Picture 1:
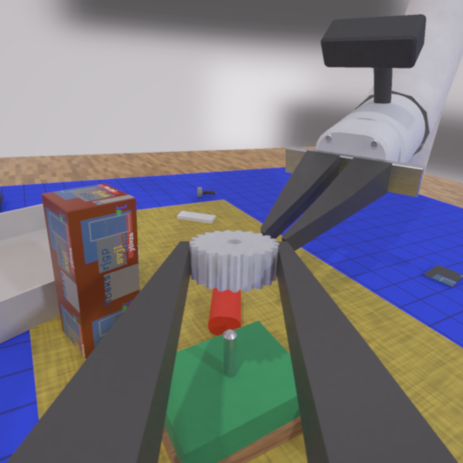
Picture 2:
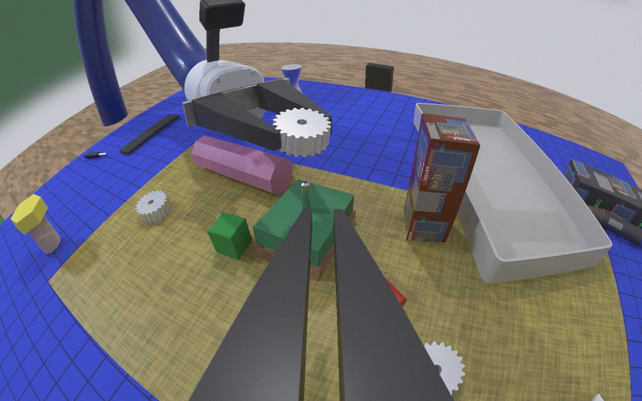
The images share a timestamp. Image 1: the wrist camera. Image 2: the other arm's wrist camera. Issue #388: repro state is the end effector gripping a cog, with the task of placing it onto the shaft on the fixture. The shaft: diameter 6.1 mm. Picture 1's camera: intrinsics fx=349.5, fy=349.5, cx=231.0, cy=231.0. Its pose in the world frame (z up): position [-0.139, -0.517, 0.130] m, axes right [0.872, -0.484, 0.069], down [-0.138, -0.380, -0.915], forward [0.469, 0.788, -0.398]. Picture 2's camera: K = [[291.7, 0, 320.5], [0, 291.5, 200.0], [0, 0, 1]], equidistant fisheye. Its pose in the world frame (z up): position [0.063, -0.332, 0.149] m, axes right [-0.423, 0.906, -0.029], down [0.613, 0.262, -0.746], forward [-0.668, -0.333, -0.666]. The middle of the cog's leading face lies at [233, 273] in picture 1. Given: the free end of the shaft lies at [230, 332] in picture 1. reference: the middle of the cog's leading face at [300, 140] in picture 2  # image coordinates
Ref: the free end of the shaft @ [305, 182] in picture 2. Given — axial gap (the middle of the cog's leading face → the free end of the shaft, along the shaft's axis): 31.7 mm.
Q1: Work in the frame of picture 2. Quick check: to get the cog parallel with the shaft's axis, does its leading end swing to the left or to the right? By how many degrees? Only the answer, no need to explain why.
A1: 5° right

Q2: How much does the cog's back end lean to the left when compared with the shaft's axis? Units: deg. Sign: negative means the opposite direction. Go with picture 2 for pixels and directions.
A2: -5

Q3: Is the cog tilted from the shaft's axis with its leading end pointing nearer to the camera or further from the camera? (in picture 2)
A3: Further

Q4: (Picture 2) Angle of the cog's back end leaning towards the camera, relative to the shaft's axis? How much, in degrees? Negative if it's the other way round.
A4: 10

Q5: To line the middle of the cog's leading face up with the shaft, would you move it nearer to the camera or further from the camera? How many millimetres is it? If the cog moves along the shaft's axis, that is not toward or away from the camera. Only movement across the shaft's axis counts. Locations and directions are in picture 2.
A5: 0 mm

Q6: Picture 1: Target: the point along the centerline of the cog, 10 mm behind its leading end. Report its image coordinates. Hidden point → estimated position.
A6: [234, 250]

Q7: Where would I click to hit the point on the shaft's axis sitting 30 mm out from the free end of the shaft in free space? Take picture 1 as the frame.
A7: [229, 275]

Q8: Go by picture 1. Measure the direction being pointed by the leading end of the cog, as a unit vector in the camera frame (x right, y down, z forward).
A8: [-0.02, 0.96, 0.26]

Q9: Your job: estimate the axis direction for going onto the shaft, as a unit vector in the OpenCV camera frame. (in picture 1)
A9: [0.00, 0.90, 0.43]

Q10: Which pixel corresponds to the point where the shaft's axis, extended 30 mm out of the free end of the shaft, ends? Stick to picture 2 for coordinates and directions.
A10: [304, 142]

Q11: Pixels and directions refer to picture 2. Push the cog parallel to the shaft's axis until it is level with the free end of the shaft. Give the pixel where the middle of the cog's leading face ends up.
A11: [302, 181]

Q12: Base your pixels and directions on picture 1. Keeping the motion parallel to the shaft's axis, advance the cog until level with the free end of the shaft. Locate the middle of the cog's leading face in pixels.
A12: [233, 334]

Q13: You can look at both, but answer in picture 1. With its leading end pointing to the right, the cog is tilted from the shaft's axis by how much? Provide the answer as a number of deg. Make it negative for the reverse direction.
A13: -1
